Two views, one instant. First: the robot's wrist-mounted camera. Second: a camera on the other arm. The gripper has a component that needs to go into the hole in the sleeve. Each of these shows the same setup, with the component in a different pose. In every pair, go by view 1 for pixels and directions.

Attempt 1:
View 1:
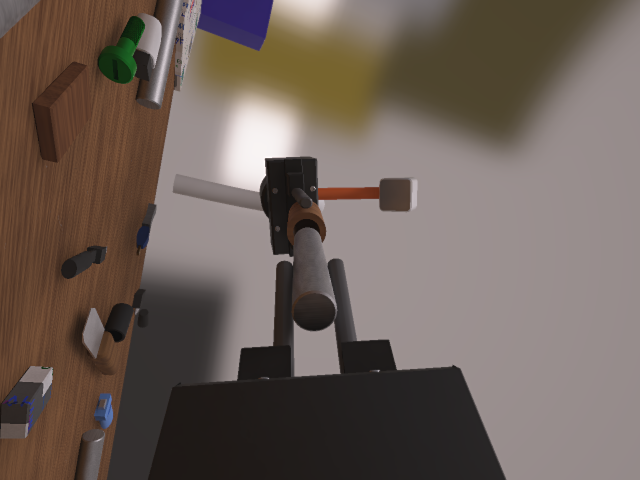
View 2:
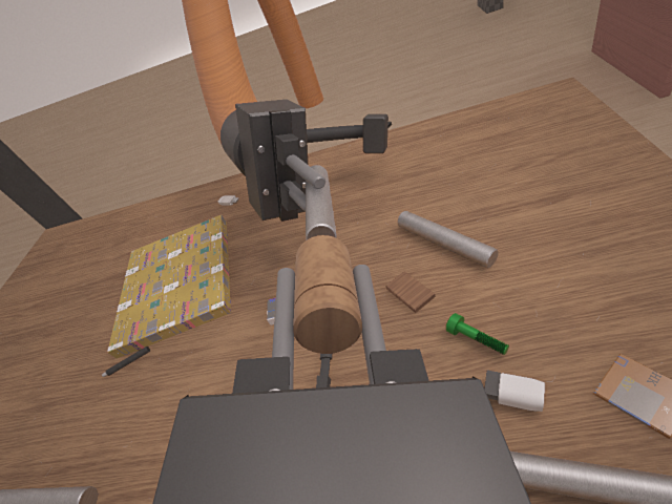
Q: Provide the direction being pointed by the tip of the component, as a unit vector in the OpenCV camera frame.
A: [-0.07, -0.30, 0.95]

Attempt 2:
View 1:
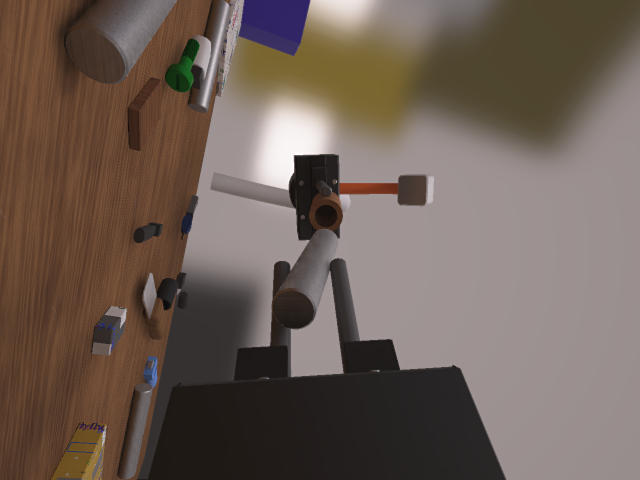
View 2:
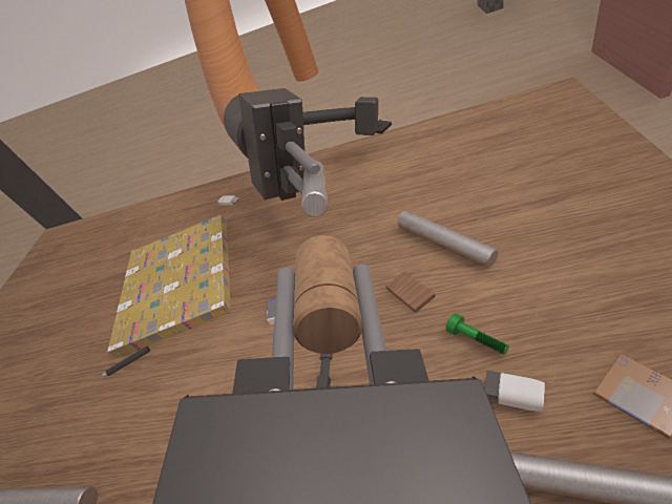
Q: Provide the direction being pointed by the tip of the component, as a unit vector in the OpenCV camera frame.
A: [0.13, -0.29, 0.95]

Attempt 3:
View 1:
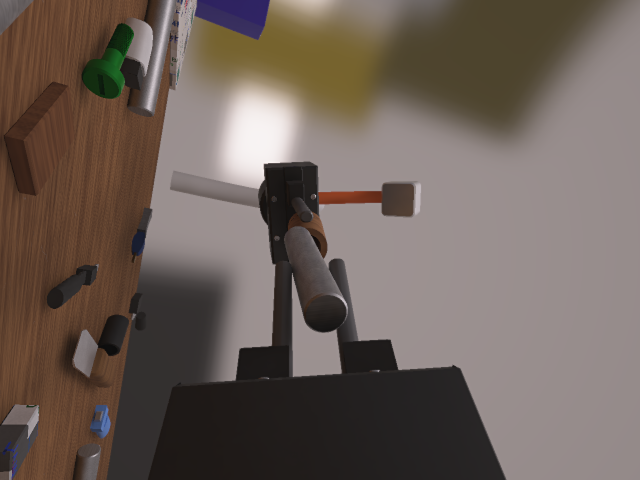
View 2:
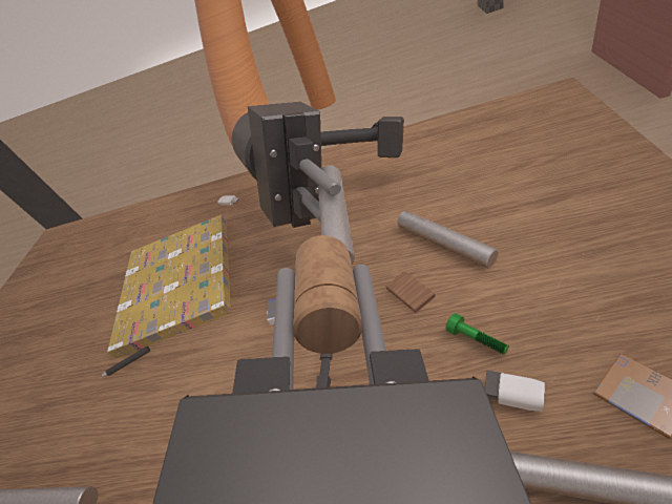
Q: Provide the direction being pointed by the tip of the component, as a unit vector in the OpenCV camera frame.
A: [-0.18, -0.32, 0.93]

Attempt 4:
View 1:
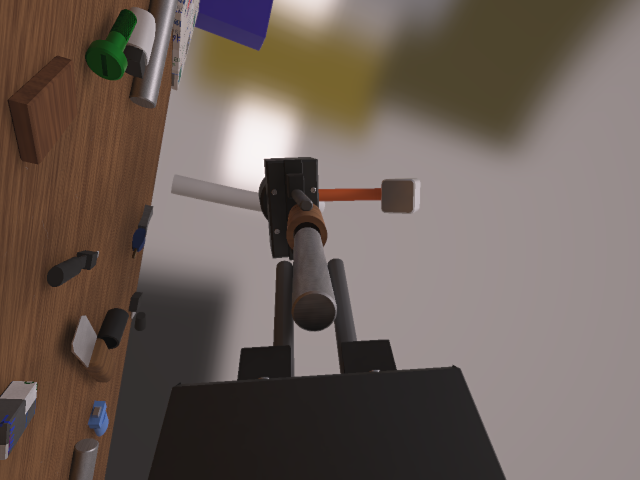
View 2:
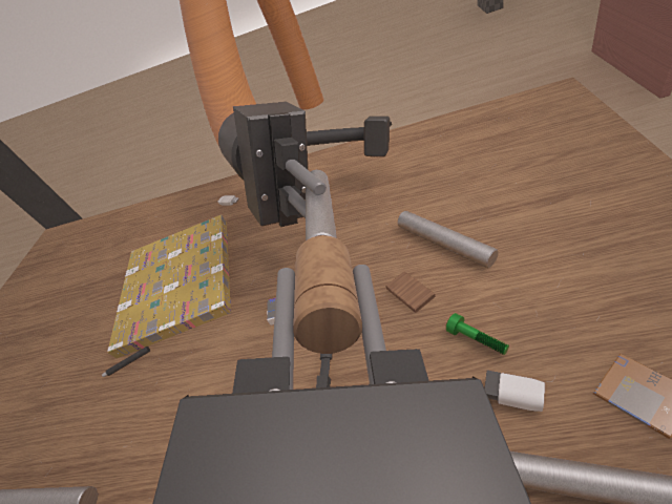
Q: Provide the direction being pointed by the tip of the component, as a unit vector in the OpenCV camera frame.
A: [-0.07, -0.30, 0.95]
